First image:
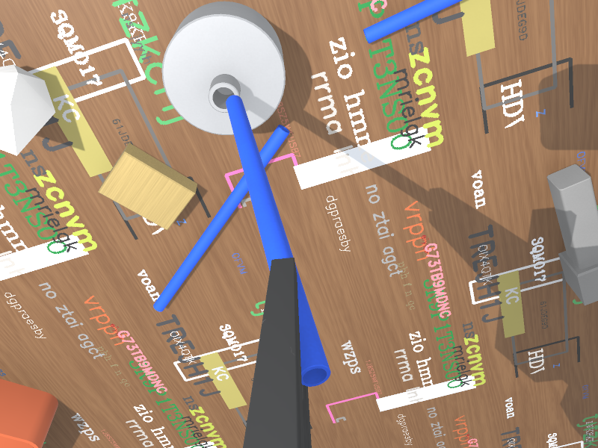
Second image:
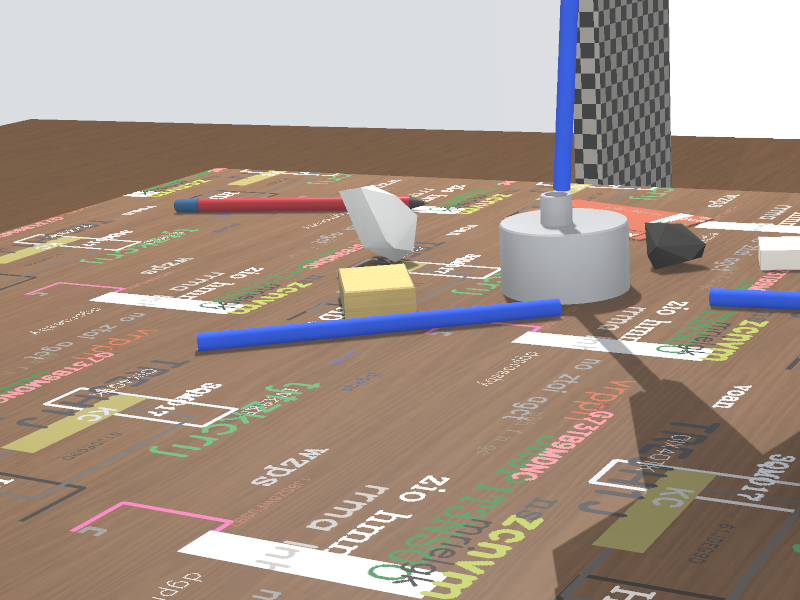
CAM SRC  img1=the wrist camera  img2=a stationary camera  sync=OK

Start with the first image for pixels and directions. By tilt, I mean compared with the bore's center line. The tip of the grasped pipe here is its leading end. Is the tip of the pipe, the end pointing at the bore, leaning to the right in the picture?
No
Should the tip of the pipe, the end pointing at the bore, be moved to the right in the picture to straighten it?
Yes
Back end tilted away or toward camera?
away
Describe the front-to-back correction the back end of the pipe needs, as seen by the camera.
Leaning toward the camera
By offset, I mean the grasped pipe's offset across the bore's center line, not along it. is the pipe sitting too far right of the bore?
yes
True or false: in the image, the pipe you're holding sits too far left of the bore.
False
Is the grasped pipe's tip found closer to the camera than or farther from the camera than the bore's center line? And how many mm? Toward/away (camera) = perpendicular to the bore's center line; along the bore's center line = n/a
0 mm
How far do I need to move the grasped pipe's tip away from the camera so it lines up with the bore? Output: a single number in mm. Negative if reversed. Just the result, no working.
0
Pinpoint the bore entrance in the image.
[223, 98]
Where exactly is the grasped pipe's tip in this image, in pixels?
[234, 103]
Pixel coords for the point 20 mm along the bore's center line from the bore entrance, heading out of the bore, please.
[220, 116]
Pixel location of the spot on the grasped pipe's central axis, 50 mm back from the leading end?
[252, 164]
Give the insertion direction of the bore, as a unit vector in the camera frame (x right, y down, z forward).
[-0.06, -0.54, 0.84]
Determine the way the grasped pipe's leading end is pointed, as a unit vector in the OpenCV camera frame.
[-0.21, -0.58, 0.78]
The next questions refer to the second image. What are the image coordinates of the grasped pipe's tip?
[561, 188]
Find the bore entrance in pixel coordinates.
[555, 193]
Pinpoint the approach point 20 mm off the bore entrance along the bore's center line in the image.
[554, 143]
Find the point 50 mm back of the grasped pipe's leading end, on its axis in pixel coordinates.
[566, 64]
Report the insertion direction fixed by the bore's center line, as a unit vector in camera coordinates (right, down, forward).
[0.06, 0.97, 0.25]
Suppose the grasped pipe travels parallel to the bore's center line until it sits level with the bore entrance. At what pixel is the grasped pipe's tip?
[561, 195]
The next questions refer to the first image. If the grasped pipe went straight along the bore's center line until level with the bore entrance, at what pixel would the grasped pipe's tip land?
[234, 100]
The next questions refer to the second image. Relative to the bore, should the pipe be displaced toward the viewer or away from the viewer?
Away from the viewer
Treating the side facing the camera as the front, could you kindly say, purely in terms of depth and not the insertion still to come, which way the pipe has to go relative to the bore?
Toward the back
